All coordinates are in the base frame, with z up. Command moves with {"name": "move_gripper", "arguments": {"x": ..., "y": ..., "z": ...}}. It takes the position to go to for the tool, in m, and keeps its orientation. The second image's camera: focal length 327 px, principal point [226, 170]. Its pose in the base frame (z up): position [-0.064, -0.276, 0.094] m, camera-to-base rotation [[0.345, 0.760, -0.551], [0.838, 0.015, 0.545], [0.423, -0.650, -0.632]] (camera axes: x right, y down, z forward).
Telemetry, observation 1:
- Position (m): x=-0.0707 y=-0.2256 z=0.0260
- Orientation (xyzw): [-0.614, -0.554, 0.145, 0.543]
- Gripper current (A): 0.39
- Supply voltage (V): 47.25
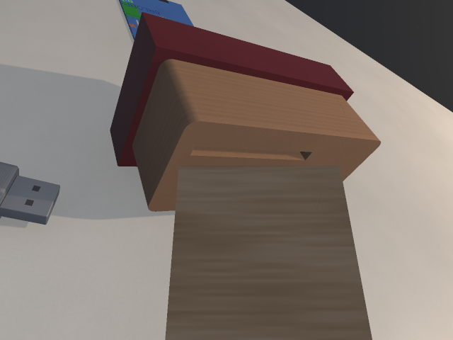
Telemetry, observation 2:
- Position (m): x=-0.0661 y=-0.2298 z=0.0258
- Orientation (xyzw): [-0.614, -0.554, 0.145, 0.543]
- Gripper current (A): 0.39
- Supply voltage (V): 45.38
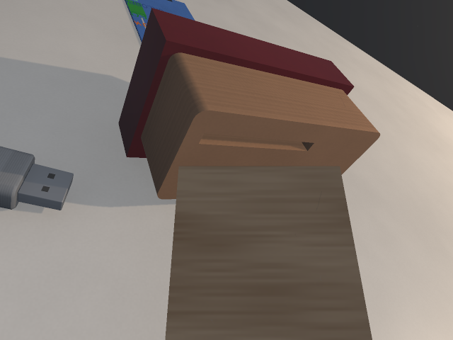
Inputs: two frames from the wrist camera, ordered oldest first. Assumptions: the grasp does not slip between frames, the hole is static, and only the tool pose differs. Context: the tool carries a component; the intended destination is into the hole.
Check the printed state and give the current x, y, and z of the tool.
x=-0.0661 y=-0.2298 z=0.0258
